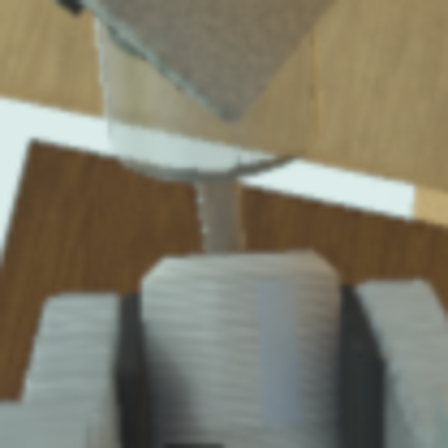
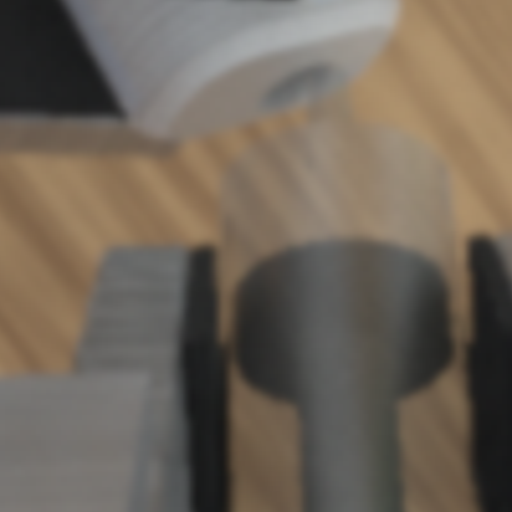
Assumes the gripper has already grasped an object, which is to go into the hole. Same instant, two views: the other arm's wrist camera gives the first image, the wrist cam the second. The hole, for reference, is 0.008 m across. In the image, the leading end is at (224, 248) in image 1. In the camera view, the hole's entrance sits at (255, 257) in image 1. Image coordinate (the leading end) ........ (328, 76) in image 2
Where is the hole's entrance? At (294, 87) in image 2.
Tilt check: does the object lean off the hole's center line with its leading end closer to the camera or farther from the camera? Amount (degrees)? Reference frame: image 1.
Farther, 32°
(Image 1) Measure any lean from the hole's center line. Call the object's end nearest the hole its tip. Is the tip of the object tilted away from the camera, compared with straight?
Yes
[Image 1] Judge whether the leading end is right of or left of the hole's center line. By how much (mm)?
Left, 3.2 mm
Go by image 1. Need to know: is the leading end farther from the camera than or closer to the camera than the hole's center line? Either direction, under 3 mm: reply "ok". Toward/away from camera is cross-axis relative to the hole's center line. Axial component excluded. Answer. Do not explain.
ok
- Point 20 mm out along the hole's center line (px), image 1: (247, 62)
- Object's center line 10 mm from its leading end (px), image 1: (217, 162)
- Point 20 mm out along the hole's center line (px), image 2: (398, 265)
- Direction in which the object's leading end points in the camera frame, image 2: [-0.04, -0.82, 0.57]
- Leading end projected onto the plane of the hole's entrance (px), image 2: (322, 66)
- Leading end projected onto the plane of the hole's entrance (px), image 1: (224, 259)
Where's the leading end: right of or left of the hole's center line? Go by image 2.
Right
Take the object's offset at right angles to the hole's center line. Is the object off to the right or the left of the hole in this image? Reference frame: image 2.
The right
